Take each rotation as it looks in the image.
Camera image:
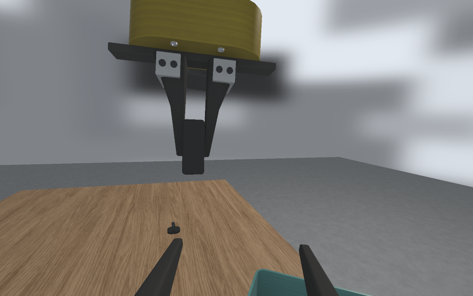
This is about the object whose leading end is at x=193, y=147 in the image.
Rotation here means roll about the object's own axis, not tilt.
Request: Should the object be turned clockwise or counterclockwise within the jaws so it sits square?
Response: clockwise
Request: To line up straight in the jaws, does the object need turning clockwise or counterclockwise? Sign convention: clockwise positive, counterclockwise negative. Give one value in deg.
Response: +2
